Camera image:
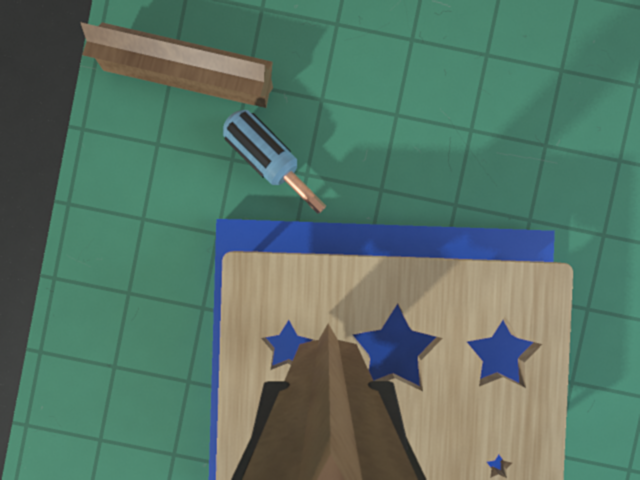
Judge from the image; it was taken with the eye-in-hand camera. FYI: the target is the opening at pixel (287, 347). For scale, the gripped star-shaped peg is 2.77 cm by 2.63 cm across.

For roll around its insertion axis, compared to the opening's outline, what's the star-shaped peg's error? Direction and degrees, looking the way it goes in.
Counterclockwise 2°
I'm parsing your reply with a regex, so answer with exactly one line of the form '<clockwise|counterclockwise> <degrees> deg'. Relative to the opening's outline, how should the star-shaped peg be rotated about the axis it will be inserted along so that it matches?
clockwise 2 deg
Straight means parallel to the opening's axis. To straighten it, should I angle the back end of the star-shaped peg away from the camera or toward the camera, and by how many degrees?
Away from the camera, 8 degrees
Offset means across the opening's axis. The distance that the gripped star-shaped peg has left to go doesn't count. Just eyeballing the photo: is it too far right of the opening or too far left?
It's too far right.
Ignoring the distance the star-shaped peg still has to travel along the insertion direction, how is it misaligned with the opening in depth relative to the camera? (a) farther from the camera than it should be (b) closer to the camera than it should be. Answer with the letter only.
b
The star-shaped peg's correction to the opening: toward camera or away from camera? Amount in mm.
Away from camera, 4.8 mm.
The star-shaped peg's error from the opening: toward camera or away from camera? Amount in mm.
Toward camera, 4.8 mm.
